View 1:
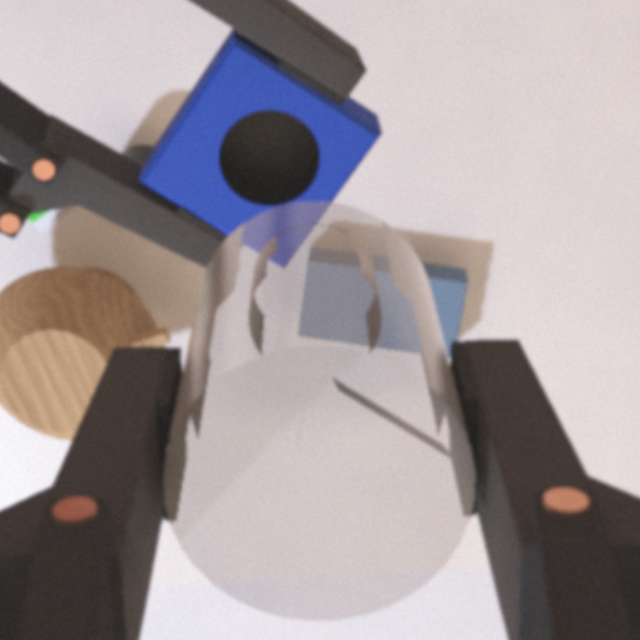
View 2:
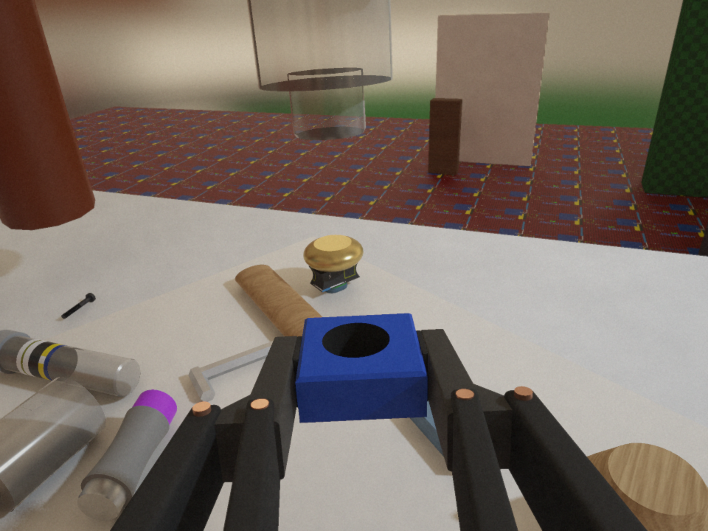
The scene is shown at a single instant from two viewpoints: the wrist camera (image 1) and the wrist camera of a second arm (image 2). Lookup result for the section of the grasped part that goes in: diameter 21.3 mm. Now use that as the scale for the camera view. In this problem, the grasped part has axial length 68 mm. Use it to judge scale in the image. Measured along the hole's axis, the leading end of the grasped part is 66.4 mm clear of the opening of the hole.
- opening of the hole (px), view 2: (355, 339)
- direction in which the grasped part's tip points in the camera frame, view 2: [0.06, 0.91, 0.42]
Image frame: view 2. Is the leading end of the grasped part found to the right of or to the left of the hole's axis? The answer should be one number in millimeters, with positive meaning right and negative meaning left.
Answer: -4
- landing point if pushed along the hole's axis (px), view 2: (342, 329)
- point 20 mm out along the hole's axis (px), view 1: (269, 189)
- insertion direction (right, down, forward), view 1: [-0.01, -0.33, 0.94]
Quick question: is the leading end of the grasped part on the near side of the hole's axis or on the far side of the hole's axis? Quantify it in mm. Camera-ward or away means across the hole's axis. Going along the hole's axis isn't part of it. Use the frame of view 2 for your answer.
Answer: 7 mm to the far side
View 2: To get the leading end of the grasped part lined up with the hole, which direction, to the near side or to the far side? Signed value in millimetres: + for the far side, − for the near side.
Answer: -7
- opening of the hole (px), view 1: (269, 158)
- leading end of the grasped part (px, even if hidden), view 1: (314, 279)
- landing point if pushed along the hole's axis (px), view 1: (305, 158)
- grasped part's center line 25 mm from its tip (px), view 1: (315, 340)
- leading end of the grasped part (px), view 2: (330, 133)
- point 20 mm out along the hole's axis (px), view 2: (353, 284)
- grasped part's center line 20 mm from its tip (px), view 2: (324, 60)
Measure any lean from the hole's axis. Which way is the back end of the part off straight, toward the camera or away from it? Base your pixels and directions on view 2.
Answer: Toward the camera, by 2.0°.
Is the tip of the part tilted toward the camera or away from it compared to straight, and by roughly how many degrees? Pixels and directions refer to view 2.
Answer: Away from the camera, 2.0°
